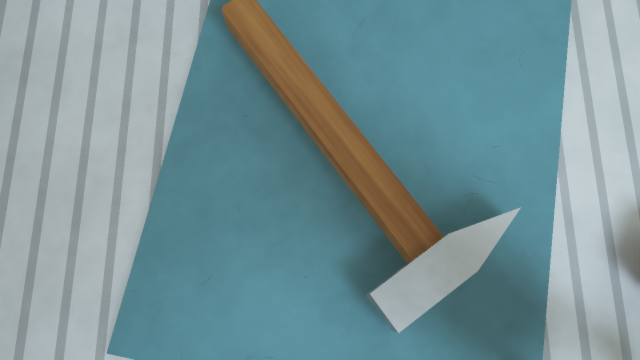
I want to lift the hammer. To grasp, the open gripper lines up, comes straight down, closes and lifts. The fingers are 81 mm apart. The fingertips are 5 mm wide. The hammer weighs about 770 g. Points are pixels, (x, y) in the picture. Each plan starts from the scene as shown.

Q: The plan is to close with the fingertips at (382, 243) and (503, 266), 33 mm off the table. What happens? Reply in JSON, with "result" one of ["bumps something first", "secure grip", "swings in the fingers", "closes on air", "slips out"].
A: {"result": "closes on air"}

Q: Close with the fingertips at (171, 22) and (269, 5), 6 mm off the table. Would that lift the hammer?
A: No.
